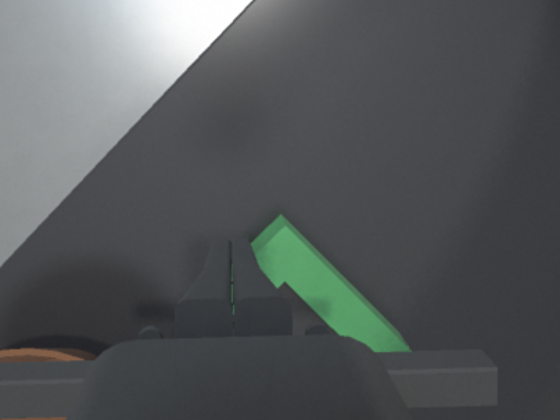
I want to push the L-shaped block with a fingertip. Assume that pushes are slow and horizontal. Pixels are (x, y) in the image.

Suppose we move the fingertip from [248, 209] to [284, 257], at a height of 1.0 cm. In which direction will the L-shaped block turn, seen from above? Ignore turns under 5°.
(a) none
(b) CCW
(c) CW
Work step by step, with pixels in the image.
In the image, it goes mostly down.
The center of mass is at [309, 290].
The push's line passes through the center of mass.
Pushing down, through the center of mass, slides it with almost no turn.
Answer: a
